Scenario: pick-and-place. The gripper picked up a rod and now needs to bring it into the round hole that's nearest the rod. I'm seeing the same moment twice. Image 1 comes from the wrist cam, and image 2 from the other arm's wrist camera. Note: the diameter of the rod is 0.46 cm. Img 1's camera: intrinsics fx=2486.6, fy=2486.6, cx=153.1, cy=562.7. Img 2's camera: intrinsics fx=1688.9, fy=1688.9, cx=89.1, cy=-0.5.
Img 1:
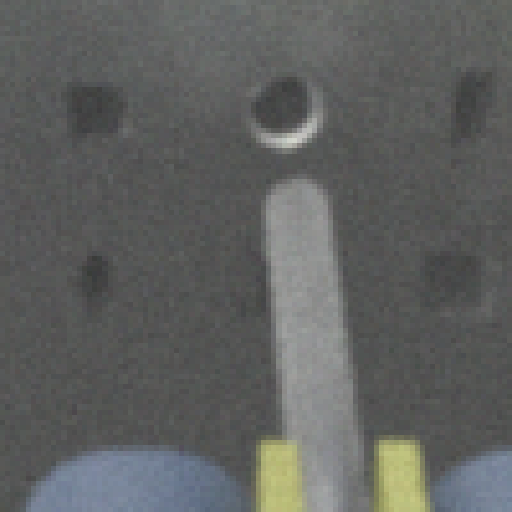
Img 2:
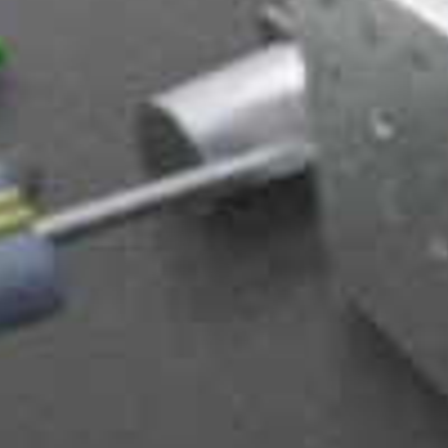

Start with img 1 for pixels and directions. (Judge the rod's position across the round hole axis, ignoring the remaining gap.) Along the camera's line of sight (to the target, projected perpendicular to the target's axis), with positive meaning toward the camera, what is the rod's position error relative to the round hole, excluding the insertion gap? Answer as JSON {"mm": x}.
{"mm": -1.5}
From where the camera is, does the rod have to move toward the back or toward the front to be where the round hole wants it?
front
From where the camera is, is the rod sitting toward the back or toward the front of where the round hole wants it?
back
